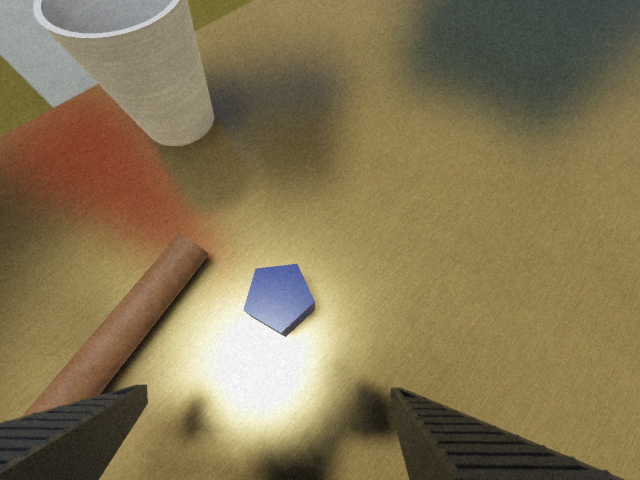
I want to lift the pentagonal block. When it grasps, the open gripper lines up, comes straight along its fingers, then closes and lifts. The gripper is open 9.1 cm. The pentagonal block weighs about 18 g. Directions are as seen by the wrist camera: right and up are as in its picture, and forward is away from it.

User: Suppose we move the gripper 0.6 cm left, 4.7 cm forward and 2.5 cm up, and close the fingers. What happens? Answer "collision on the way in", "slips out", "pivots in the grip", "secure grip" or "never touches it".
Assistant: secure grip
